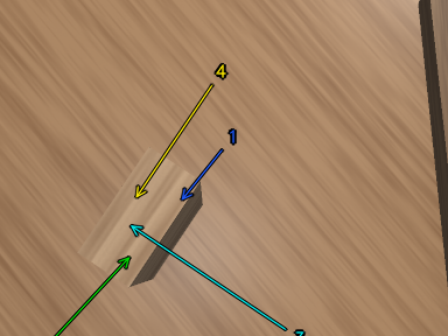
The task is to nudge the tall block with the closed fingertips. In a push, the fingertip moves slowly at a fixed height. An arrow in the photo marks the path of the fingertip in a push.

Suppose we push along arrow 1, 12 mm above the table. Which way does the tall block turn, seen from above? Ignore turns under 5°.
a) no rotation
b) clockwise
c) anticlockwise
a
